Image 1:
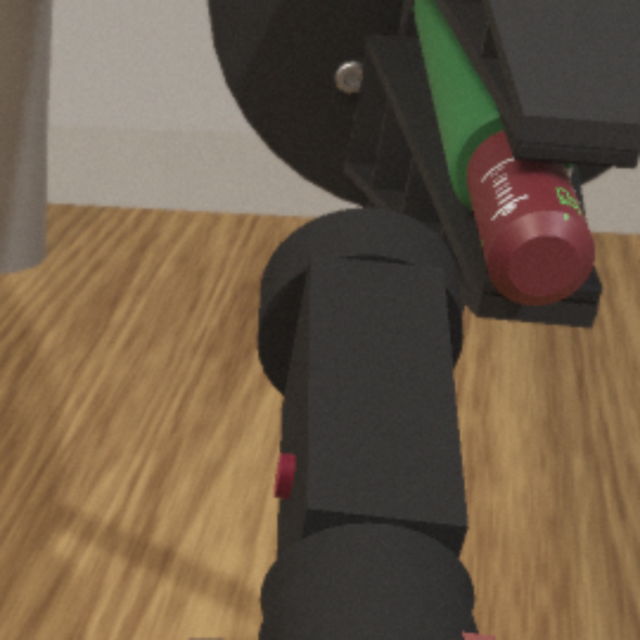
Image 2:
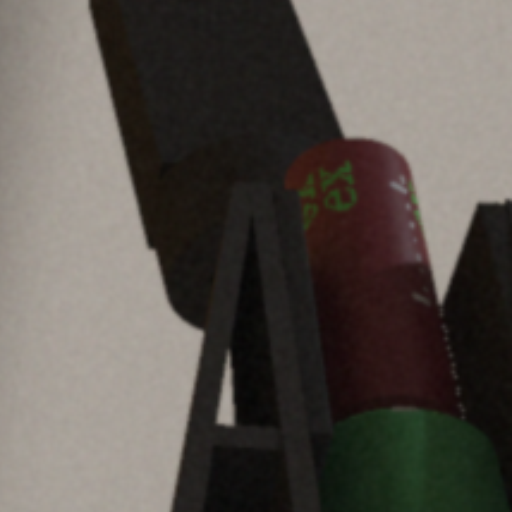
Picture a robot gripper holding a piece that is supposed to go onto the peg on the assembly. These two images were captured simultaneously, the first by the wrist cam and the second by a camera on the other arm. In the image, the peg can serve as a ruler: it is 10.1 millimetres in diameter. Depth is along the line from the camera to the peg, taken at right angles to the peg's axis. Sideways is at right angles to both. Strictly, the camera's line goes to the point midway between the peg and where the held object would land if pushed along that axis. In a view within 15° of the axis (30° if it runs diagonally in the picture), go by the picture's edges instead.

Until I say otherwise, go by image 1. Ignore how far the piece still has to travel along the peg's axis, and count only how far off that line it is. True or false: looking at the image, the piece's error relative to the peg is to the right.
False
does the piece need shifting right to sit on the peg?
yes
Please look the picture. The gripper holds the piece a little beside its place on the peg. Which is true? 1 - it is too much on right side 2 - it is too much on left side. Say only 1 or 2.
2
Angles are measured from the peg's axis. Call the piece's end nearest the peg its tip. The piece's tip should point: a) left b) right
a
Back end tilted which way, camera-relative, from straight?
Away from the camera.
